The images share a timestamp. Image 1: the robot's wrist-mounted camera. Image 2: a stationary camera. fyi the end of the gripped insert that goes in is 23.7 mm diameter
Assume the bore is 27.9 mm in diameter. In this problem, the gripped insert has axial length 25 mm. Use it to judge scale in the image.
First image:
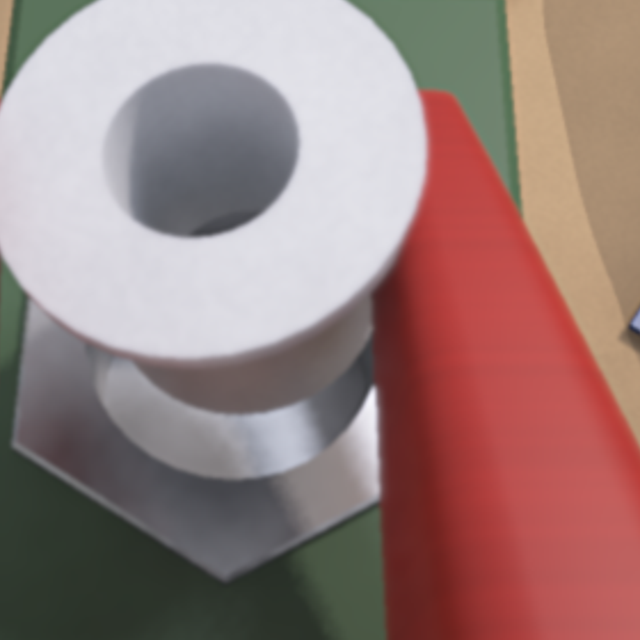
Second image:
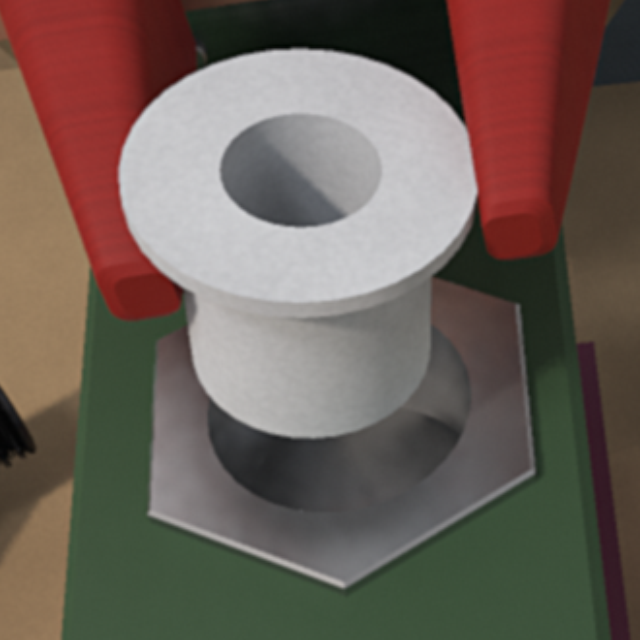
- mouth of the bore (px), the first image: [233, 333]
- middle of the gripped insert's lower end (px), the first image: [244, 285]
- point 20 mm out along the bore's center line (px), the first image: [231, 241]
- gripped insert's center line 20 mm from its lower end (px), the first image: [209, 178]
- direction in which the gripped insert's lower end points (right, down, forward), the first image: [0.17, 0.47, 0.87]
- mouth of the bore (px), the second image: [339, 403]
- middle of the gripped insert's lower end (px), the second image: [312, 344]
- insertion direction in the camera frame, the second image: [0.02, 0.57, 0.82]
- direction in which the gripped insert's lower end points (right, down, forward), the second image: [-0.11, 0.58, 0.80]
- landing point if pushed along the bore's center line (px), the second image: [329, 406]
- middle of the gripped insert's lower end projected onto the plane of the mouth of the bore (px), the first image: [244, 329]

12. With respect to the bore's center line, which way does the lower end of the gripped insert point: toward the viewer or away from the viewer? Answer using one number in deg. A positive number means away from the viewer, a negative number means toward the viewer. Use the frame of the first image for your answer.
0

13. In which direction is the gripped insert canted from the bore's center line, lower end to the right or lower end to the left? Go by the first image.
right

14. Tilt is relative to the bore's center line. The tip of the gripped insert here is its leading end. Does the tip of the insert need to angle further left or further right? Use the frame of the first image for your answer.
Further left

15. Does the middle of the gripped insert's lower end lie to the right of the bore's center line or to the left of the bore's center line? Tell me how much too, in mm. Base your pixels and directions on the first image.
right, 1.1 mm

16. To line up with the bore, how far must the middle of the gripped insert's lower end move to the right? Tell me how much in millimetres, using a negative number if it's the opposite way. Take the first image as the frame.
-1.1

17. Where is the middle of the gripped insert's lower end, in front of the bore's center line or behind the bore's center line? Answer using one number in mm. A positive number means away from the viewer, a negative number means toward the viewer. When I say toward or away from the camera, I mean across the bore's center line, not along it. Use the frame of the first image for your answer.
+0.3
